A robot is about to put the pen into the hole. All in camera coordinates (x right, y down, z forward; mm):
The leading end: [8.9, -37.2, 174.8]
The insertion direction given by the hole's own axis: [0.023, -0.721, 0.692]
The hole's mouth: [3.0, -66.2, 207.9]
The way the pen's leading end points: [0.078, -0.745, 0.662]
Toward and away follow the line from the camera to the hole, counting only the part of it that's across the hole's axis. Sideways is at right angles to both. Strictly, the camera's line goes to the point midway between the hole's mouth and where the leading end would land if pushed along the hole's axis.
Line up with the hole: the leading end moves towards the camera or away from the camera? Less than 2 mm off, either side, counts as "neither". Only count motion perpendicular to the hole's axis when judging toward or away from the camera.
away

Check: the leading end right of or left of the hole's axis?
right

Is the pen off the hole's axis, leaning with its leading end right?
yes
